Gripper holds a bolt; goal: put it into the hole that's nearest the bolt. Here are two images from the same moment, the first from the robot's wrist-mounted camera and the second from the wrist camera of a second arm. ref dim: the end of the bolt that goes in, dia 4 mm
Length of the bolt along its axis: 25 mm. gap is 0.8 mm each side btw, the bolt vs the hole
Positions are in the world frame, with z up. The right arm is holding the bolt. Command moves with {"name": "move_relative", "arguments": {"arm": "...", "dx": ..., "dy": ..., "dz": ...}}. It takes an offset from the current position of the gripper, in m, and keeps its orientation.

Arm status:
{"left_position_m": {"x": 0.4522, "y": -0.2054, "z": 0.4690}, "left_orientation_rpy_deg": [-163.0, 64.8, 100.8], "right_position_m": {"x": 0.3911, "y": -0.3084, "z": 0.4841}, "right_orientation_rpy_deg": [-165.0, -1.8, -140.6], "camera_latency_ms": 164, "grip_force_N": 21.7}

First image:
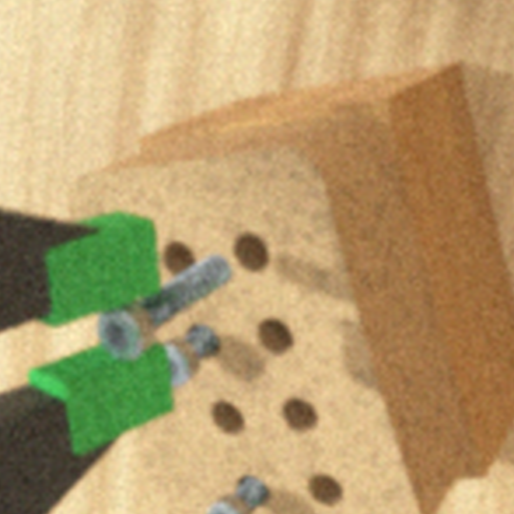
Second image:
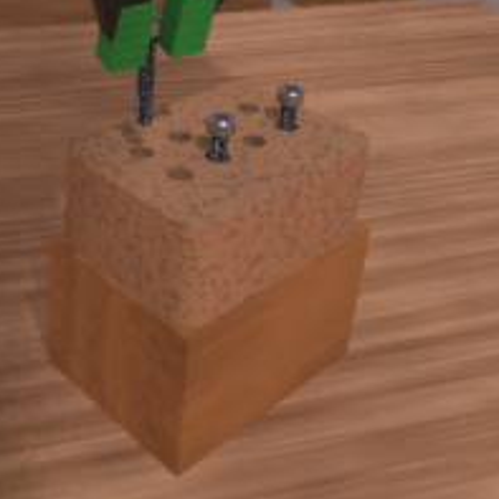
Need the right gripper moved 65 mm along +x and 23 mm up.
{"name": "move_relative", "arguments": {"arm": "right", "dx": 0.0650, "dy": 0.0000, "dz": 0.0230}}

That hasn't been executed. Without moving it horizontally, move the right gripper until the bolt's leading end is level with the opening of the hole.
{"name": "move_relative", "arguments": {"arm": "right", "dx": 0.0000, "dy": 0.0000, "dz": -0.0078}}
